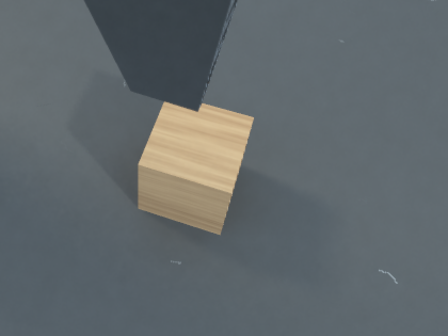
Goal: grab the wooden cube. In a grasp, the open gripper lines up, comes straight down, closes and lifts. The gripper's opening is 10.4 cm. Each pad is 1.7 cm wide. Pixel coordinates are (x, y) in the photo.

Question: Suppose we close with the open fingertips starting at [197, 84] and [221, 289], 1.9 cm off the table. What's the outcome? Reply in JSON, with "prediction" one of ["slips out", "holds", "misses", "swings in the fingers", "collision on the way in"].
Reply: {"prediction": "holds"}
